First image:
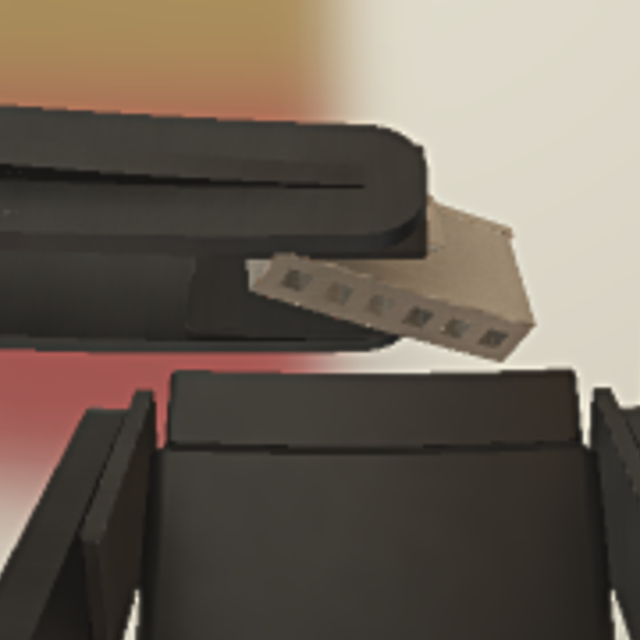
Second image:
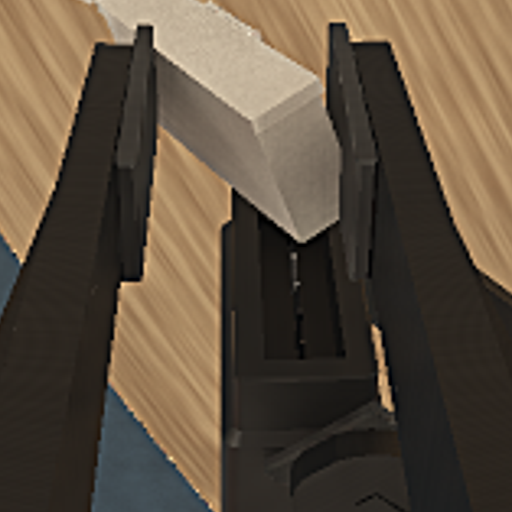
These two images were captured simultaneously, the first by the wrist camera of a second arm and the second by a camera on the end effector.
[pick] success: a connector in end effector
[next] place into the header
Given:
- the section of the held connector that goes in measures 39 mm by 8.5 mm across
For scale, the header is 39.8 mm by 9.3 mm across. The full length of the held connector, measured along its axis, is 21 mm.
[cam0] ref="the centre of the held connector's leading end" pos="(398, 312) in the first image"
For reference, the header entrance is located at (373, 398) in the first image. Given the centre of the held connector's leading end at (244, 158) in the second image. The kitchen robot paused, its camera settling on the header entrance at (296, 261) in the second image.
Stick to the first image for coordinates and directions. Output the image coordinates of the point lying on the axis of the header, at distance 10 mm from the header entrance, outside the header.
(372, 325)

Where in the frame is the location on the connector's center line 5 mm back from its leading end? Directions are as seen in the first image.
(393, 285)

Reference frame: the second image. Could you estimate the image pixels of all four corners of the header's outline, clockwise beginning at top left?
(256, 181), (320, 180), (345, 357), (264, 360)

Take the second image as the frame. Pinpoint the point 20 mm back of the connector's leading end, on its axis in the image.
(195, 40)

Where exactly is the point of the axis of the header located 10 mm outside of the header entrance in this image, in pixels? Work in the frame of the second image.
(298, 203)

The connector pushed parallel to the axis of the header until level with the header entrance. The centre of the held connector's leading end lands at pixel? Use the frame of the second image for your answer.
(244, 247)

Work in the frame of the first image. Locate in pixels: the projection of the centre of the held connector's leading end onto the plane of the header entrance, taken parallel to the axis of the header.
(400, 417)

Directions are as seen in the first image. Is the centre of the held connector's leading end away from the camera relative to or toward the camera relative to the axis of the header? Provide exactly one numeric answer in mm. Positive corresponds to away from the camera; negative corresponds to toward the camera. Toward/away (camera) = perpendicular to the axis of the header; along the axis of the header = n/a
7

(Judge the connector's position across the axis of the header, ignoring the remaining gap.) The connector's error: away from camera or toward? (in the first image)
Away from the camera.

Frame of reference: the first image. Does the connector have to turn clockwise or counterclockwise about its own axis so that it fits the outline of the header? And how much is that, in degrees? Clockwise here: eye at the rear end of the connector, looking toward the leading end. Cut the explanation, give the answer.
Clockwise, 30°

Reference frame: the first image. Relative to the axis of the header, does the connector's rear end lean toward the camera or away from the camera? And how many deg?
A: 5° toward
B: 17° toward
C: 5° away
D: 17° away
D

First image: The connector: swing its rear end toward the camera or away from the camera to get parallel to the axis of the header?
Toward

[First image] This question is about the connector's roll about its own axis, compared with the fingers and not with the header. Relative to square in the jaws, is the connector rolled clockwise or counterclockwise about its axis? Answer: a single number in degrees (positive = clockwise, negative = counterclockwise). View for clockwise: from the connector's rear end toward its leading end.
-31
